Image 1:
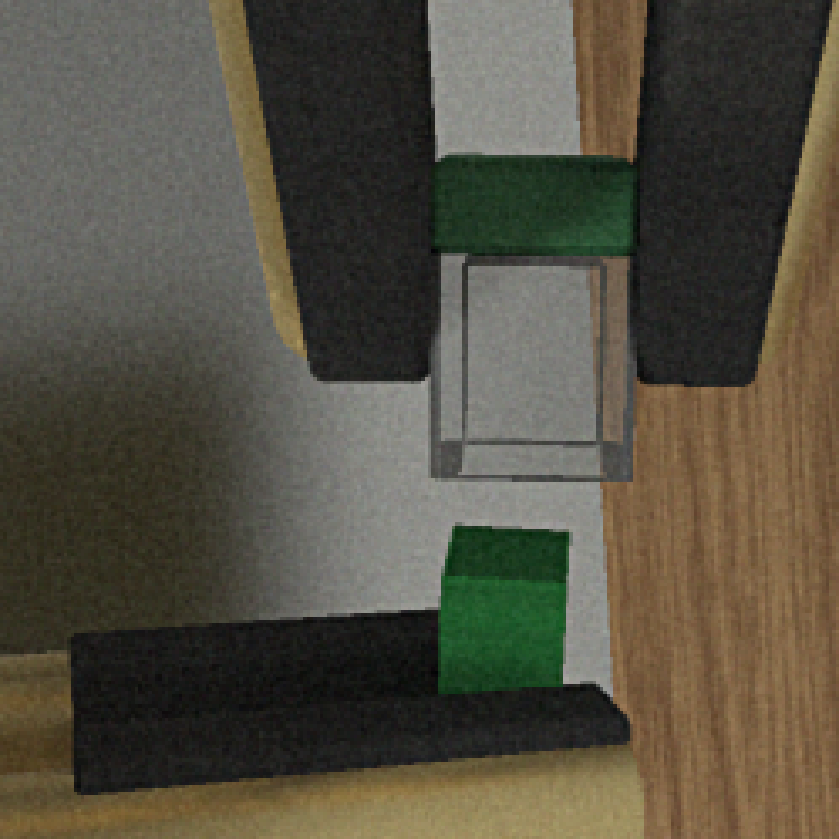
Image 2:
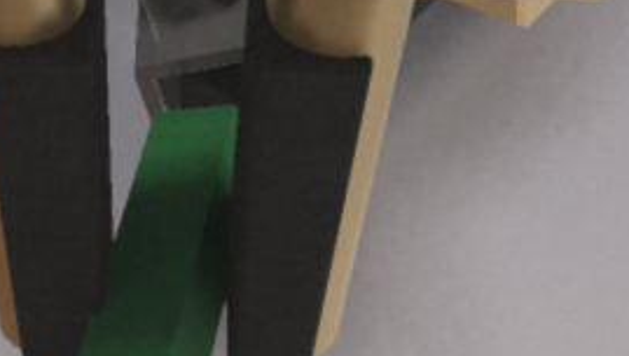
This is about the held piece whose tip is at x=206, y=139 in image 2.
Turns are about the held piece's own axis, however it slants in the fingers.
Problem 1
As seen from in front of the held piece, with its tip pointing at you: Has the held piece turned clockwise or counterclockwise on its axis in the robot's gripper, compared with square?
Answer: clockwise
